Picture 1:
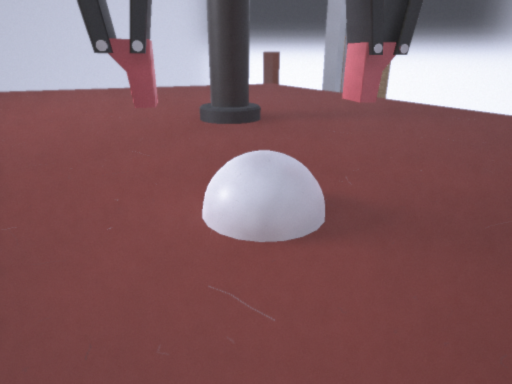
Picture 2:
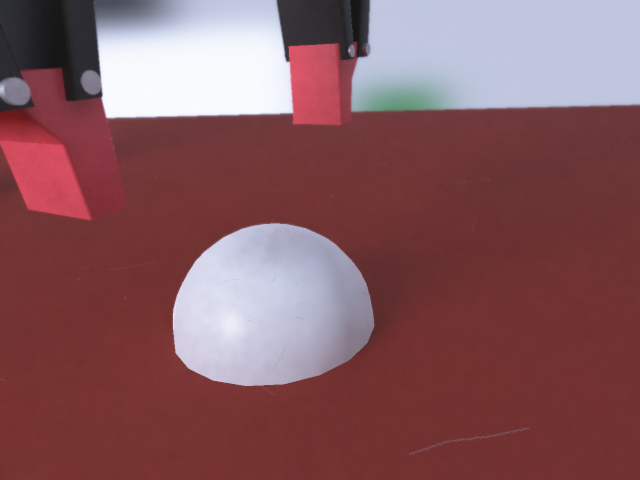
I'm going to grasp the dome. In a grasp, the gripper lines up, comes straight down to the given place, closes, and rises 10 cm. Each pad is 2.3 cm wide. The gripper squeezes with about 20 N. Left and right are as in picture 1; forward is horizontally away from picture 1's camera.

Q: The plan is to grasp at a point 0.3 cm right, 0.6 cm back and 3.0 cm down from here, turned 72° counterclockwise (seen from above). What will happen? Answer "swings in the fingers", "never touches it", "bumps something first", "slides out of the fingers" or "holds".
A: slides out of the fingers
